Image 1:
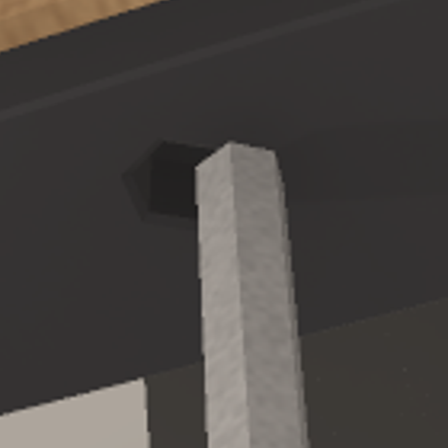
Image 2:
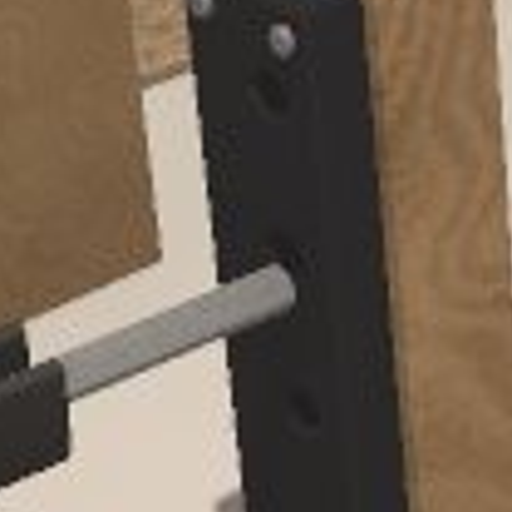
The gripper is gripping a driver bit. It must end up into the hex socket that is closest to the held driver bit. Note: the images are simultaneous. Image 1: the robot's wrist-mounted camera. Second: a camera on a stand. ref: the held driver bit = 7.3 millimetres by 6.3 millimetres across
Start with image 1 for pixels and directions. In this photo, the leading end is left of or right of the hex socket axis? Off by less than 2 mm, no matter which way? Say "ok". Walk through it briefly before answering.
Leading end at (239, 172), hex socket at (180, 185)
Gap along the axis ≈ 0.5 mm
Pushed straight in, it lands at (239, 168)
Its miss has a component of 58.8 px right
Scale that way ≈ 12.49 px/mm
Offset = 58.8 / 12.49 = 4.7 mm
=> Right

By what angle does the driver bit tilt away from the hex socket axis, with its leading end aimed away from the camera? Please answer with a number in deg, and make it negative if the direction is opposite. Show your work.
If it were straight, the driver bit would be seen about 34° from end-on
It's seen about 41° from end-on
Its rear end leans 41 - 34 = 7° away from the camera, so its leading end points towards the camera
=> -7

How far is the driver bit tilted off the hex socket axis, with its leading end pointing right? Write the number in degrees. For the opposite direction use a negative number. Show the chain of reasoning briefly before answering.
Leading end at (239, 172)
20 mm back along its center line: (252, 356)
If it were straight, that would be at (242, 333)
The difference has a component of 11.0 px right
At about 14.17 px/mm, that's 11.0 / 14.17 = 0.8 mm
Its rear end leans asin(0.8 / 20) = 2° that way, so its leading end points left
=> -2
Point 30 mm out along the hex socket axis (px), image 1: (172, 443)
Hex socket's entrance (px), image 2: (284, 255)
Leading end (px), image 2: (285, 285)
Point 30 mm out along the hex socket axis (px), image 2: (127, 336)
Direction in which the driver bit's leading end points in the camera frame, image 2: [0.78, -0.32, 0.54]
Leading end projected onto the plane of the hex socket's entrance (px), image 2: (287, 283)
